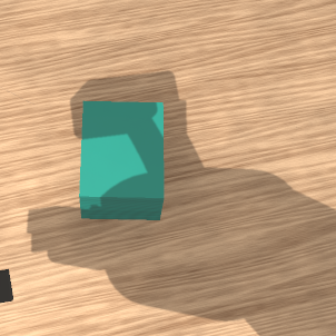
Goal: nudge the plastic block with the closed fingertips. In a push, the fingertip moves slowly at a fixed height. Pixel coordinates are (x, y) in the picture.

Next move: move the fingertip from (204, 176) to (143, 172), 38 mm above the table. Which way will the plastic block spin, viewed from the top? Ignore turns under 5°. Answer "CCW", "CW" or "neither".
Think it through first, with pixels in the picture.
In the picture, it goes mostly left.
The center of mass is at (121, 161). Projected to the push's height, it's at (122, 152).
The push's line passes below the center of mass.
Pushing left, below the center of mass, turns it clockwise.
Answer: CW
